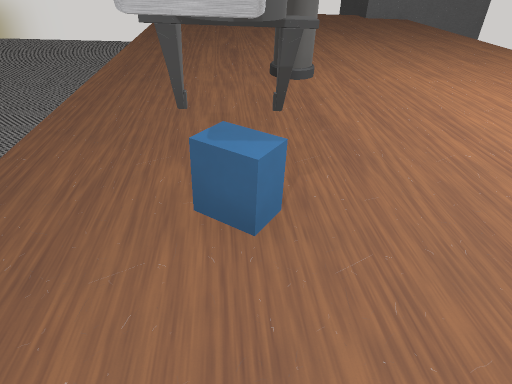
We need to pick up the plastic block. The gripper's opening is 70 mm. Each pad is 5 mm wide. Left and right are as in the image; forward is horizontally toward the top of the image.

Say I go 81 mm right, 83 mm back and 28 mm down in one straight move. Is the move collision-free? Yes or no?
No
